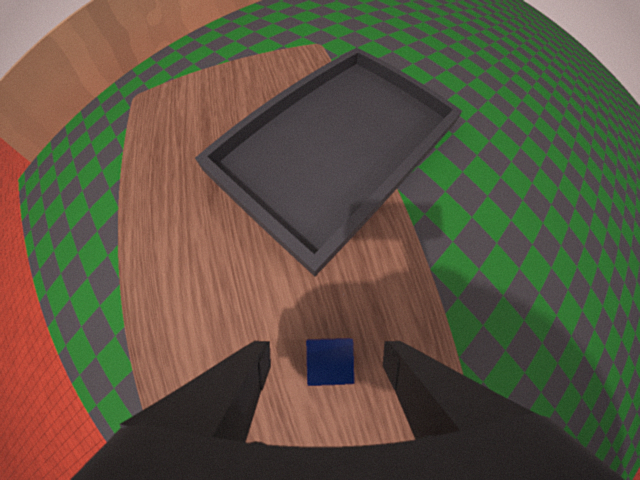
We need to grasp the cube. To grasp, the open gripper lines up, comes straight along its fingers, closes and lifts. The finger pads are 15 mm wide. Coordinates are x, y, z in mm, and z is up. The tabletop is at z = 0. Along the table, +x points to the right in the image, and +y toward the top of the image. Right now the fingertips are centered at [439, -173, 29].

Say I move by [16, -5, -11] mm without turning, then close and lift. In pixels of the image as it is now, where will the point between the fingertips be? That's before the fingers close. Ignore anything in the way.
[354, 361]

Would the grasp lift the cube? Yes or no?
Yes
